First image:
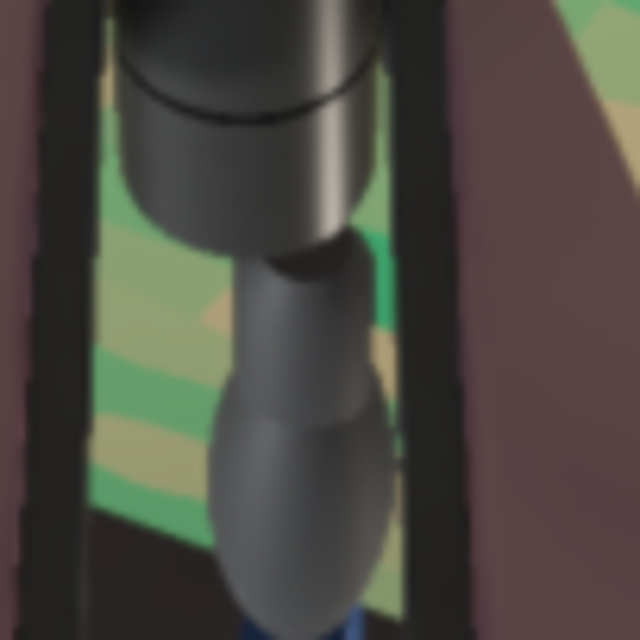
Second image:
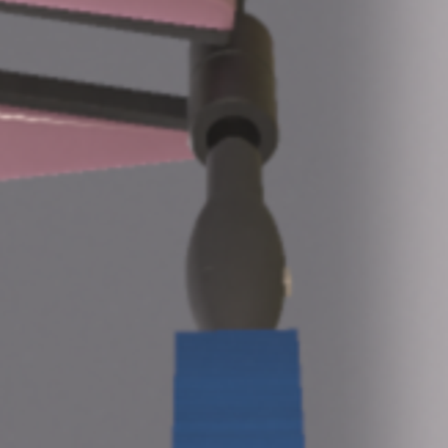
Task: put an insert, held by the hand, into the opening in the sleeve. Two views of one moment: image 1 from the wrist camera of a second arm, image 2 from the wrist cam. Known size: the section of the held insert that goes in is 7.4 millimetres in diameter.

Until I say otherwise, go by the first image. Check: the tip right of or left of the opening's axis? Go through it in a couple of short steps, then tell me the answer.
Tip at [305, 241], opening at [247, 153]
Gap along the axis ≈ 7.3 mm
Pushed straight in, it lands at [306, 160]
Its miss has a component of 59.0 px right
Scale that way ≈ 20.76 px/mm
Offset = 59.0 / 20.76 = 2.8 mm
Answer: Right
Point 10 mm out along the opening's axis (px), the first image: [248, 263]
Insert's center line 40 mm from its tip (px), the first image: [299, 604]
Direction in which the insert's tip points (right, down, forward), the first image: [-0.01, -0.62, -0.79]
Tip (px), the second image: [233, 152]
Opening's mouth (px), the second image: [233, 139]
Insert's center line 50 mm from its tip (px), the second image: [238, 419]
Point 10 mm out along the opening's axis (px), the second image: [234, 182]
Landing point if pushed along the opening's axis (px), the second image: [233, 121]
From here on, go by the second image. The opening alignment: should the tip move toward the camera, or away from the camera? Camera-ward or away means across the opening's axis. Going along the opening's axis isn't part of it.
Away
